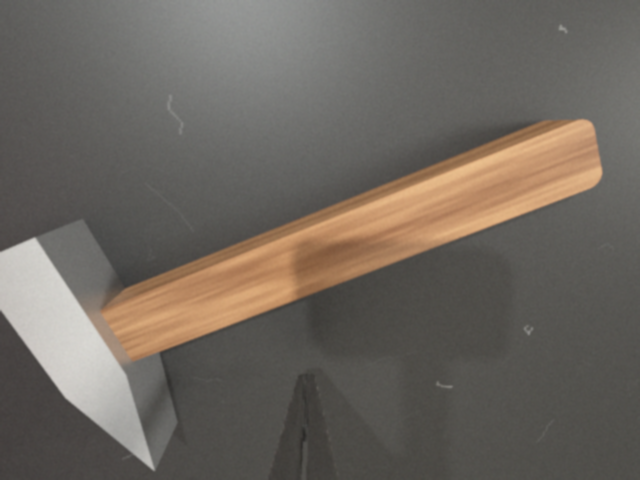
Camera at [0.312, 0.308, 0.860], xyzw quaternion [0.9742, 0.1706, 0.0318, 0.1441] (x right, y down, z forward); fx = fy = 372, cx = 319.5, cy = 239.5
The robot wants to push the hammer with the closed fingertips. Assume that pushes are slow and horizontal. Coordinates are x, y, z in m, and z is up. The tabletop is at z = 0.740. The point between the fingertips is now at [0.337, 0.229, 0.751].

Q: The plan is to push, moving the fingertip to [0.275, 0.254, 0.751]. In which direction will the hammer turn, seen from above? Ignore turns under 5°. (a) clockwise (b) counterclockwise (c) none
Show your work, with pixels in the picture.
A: The push goes from [306, 379] to [141, 254].
In the picture, it goes mostly left.
The center of mass is at [116, 322].
The push's line passes above the center of mass.
Pushing left, above the center of mass, turns it counterclockwise.
Answer: b

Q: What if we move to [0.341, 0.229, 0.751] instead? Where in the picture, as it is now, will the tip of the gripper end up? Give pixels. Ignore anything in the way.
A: [315, 382]

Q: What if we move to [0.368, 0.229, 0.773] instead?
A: [401, 455]

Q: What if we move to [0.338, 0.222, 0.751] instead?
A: [302, 394]

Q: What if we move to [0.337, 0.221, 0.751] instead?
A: [299, 397]
